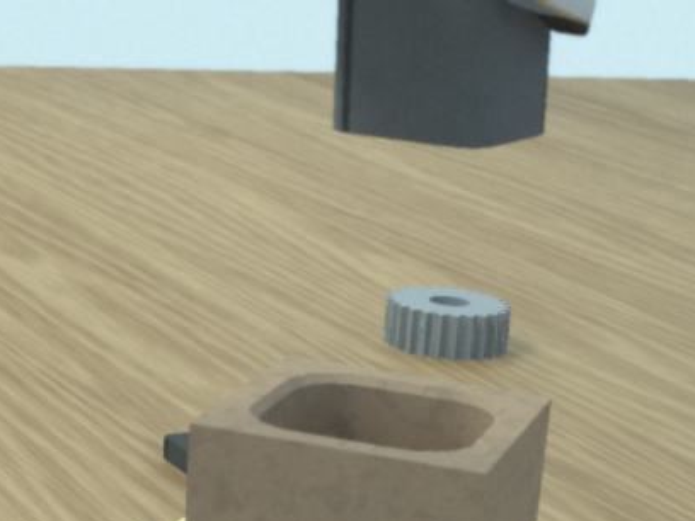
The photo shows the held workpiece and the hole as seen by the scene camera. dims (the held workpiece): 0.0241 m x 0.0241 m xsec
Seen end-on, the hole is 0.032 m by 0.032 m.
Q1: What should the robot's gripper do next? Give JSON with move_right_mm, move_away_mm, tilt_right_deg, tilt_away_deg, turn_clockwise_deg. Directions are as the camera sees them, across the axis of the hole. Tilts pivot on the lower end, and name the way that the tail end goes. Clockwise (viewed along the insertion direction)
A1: {"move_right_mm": -5.0, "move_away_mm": 8.4, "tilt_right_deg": 2, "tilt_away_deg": -1, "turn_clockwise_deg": -12}
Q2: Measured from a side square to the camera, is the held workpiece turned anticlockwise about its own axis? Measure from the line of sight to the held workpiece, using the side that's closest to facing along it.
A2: no
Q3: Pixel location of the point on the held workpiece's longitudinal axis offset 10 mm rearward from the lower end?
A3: (443, 56)
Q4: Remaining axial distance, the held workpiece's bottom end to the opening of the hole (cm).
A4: 4.27 cm
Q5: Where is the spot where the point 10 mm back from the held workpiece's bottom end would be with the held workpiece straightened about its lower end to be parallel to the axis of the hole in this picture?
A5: (446, 56)
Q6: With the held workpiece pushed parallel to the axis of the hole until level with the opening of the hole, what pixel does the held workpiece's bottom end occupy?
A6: (411, 429)
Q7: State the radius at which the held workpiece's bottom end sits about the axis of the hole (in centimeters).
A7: 0.97
